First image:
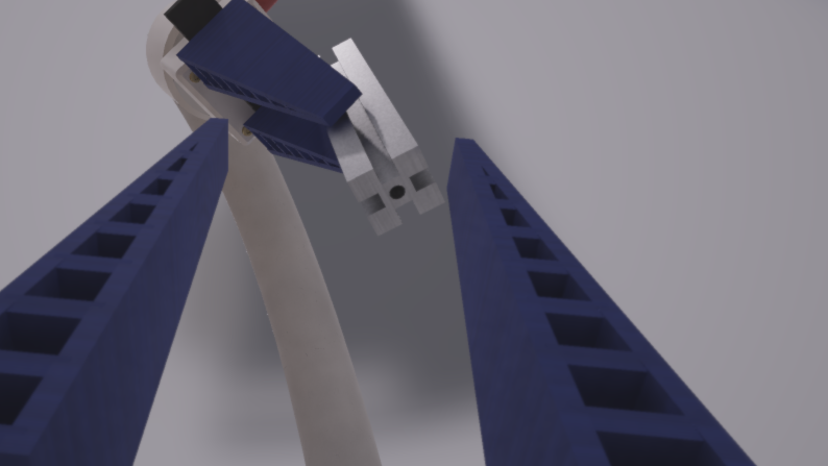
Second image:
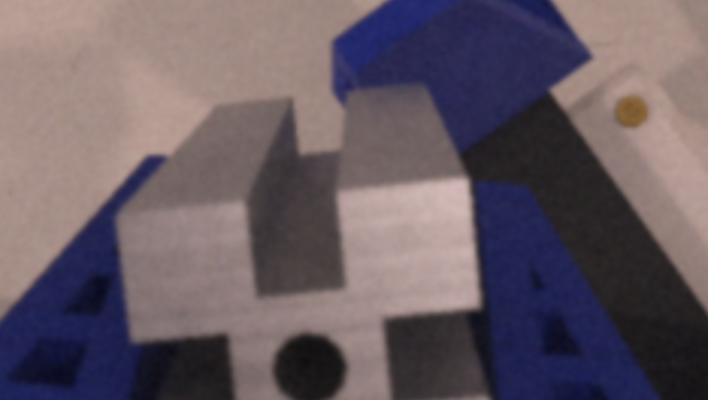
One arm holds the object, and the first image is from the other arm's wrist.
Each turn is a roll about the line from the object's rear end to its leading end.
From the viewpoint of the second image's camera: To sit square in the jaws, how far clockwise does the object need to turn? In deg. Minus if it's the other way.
11

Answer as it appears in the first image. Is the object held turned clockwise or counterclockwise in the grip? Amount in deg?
clockwise, 11 degrees

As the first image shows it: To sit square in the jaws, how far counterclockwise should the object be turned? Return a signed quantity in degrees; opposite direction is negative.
11

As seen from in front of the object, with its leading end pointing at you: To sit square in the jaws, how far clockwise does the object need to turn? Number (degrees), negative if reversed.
-11
